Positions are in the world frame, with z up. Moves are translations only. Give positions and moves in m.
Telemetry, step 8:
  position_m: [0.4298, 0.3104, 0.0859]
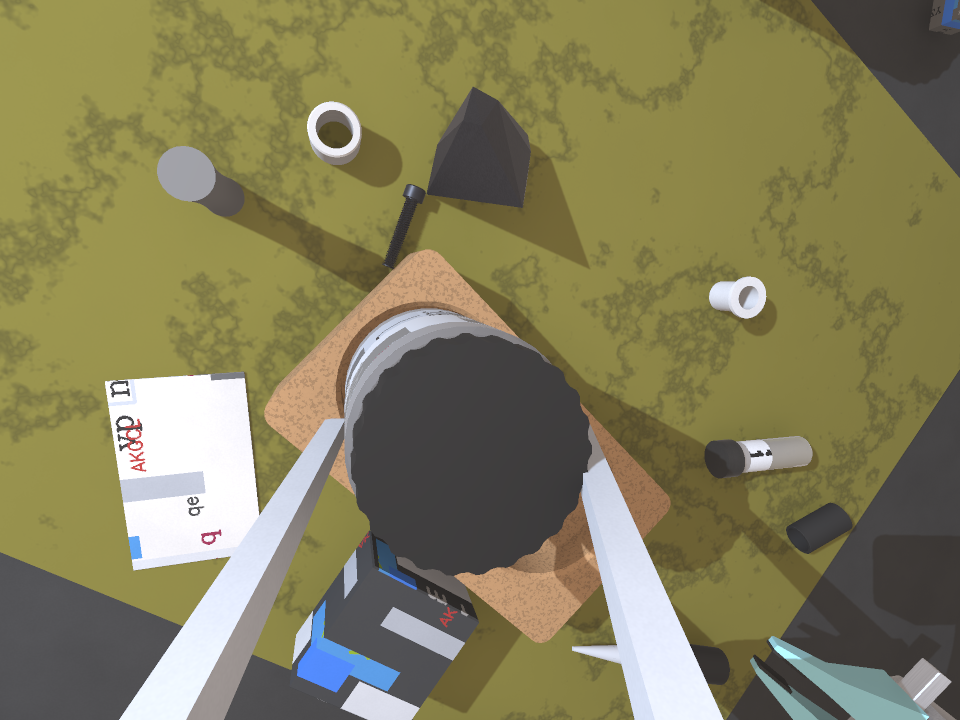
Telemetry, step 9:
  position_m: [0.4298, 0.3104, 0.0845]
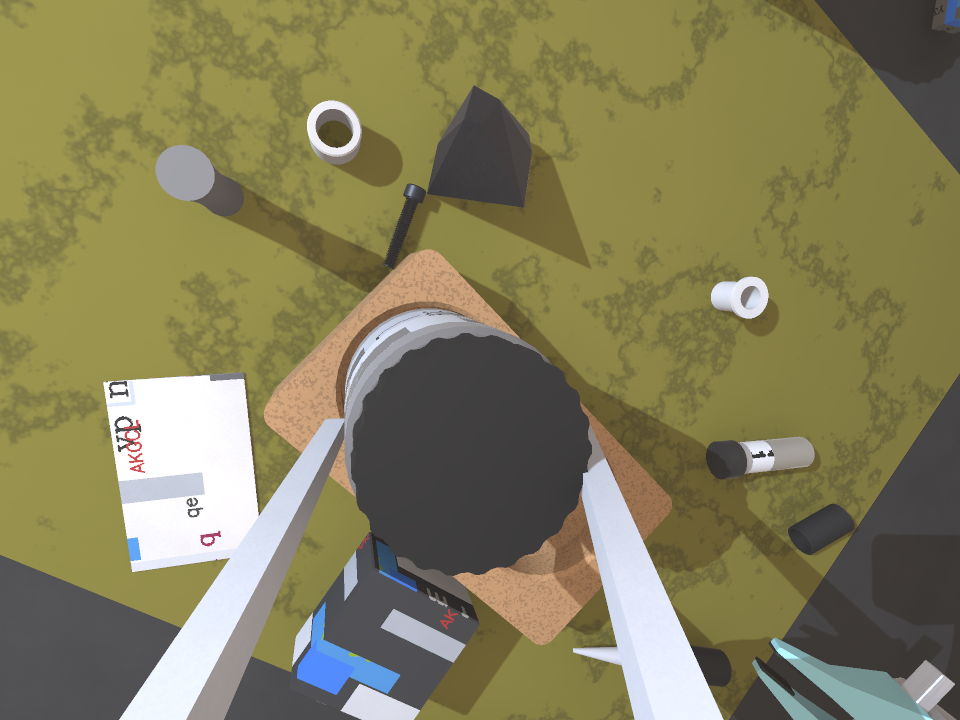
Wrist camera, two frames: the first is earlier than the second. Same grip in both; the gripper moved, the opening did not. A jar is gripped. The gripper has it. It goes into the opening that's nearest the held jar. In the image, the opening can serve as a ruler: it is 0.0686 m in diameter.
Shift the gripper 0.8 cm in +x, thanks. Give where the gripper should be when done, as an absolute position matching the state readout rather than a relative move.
[0.4378, 0.3104, 0.0845]
